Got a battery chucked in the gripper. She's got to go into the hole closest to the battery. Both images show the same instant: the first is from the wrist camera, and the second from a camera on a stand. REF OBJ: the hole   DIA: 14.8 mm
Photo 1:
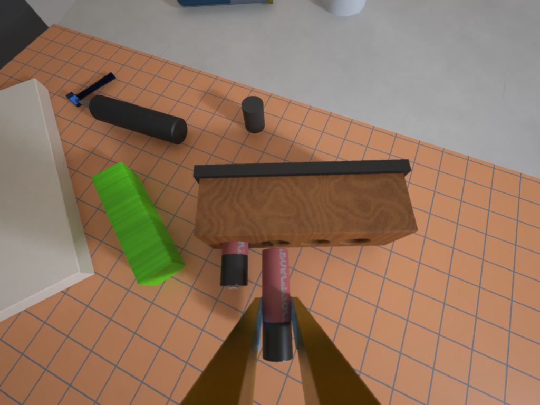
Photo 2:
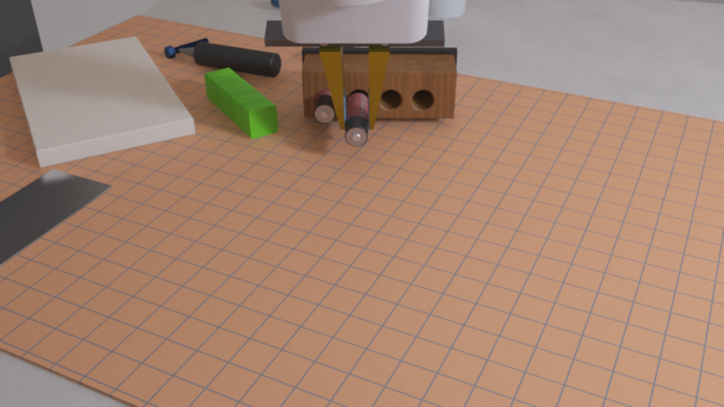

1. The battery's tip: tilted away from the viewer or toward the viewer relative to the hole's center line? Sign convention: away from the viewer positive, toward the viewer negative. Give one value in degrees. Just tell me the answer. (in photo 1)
0
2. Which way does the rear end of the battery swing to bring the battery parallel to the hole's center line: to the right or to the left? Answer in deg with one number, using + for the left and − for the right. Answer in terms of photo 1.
0
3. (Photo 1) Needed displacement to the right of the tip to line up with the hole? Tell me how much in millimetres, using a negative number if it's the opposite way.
0.1
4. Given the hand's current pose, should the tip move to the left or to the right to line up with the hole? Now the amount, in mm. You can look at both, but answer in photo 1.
0.1 mm right
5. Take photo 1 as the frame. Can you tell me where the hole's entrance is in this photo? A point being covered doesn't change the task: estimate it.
(275, 243)
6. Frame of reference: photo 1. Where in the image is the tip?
(275, 250)
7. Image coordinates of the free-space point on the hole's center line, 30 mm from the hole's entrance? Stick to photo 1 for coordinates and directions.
(276, 302)
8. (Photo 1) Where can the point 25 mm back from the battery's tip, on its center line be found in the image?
(276, 299)
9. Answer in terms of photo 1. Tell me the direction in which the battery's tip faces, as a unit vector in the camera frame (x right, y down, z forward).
[-0.02, -0.93, 0.36]
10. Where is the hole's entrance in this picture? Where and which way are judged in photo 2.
(358, 100)
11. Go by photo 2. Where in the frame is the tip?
(358, 102)
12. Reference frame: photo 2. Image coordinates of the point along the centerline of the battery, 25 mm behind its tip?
(357, 118)
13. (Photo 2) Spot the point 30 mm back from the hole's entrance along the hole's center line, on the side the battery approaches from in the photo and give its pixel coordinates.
(357, 119)
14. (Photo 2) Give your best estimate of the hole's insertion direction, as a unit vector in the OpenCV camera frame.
[0.02, -0.54, 0.84]
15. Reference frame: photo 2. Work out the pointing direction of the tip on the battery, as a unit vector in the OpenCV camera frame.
[0.02, -0.54, 0.84]
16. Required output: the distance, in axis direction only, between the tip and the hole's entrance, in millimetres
3.6
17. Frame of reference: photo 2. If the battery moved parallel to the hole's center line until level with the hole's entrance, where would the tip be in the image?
(358, 100)
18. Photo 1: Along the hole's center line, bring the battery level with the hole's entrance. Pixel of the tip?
(274, 243)
